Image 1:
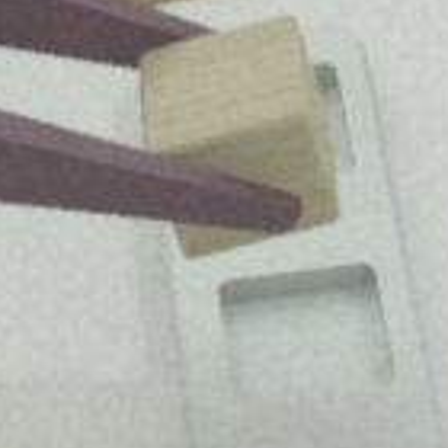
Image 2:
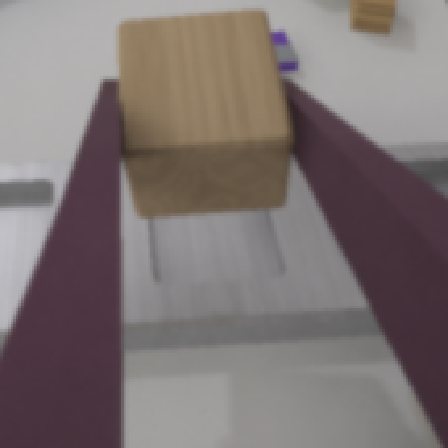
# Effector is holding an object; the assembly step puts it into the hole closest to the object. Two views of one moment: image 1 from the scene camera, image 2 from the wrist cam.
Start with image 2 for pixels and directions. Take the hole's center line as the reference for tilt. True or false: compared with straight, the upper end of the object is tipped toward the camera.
True
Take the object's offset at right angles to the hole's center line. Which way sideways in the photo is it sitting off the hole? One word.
left
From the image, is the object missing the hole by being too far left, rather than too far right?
Yes
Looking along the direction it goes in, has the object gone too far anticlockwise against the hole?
No
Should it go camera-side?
No.
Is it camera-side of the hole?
Yes.
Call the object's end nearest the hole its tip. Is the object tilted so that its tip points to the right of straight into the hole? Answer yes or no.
yes
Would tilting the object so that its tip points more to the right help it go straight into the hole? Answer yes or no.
no
